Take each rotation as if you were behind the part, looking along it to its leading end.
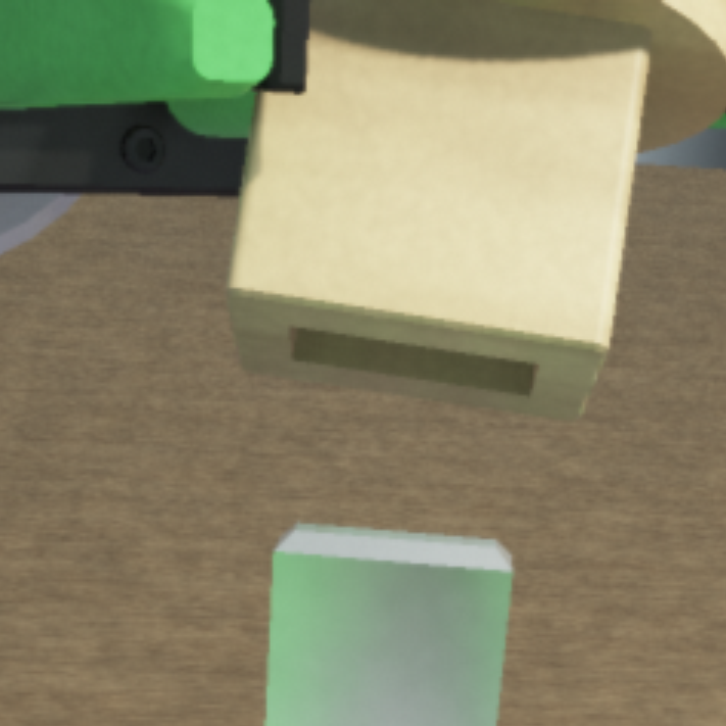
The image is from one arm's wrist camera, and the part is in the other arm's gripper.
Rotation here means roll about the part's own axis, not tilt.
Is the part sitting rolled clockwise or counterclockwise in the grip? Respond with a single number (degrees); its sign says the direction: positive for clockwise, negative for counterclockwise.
26
